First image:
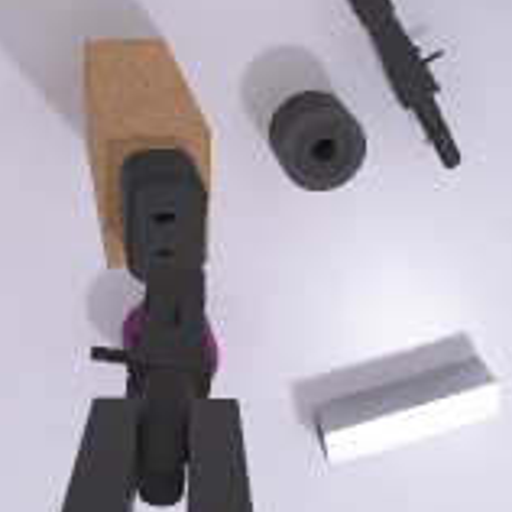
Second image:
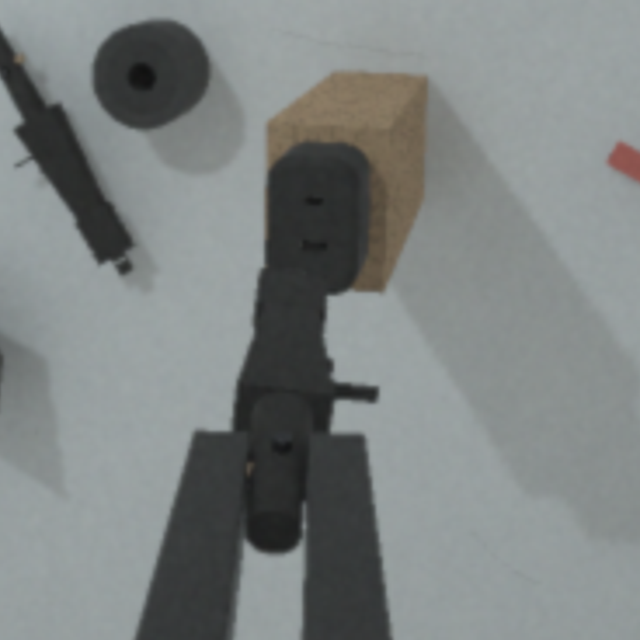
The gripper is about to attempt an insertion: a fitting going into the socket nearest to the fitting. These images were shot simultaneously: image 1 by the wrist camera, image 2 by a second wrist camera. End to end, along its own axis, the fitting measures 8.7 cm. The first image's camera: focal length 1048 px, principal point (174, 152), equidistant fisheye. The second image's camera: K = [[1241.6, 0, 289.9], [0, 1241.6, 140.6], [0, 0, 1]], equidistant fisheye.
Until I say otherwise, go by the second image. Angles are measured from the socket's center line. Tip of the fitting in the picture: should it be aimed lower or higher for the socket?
lower
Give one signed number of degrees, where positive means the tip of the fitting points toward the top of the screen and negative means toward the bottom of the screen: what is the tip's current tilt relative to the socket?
6
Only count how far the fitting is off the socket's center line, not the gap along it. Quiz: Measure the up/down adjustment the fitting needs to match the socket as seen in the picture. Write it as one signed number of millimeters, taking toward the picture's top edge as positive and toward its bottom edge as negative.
-1.1 mm
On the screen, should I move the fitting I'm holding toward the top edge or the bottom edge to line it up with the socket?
bottom
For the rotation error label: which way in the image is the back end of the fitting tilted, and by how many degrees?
Right, 10°
